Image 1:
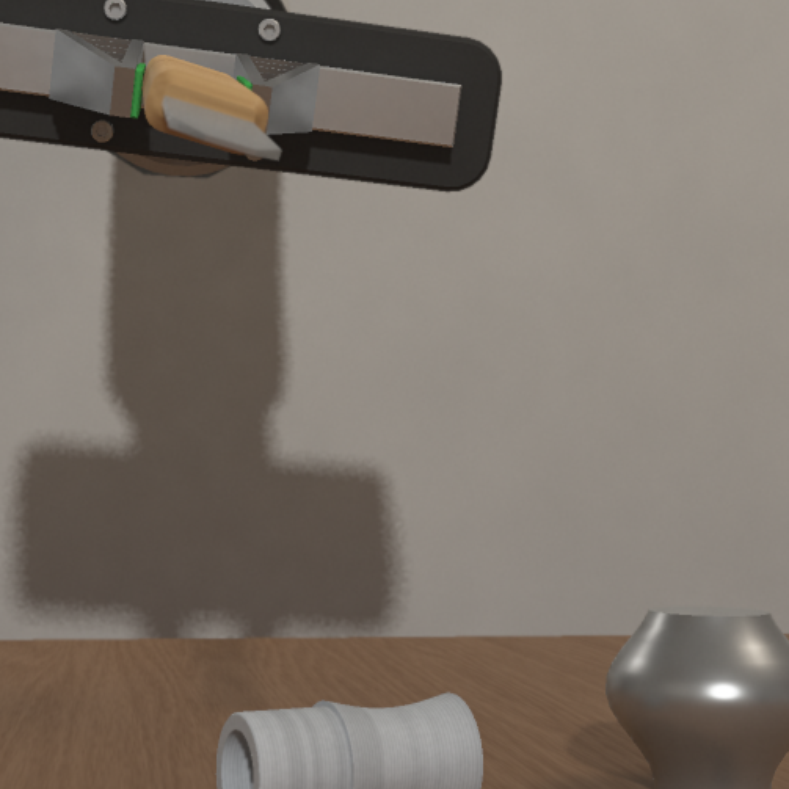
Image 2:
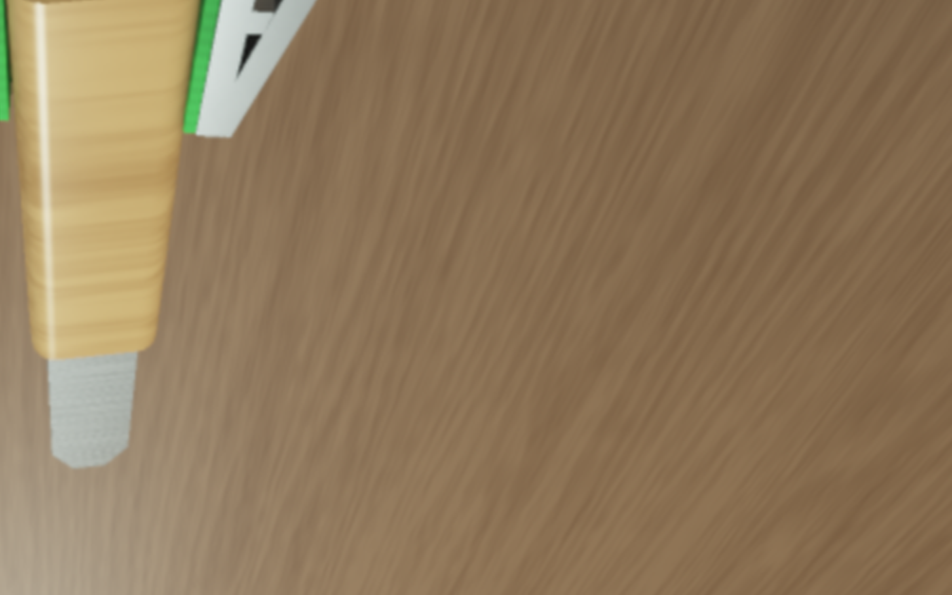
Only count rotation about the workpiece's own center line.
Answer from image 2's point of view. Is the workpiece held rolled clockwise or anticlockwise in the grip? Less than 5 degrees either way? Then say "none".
anticlockwise

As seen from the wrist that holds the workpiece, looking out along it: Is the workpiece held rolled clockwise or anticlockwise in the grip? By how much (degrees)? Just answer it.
10 degrees anticlockwise
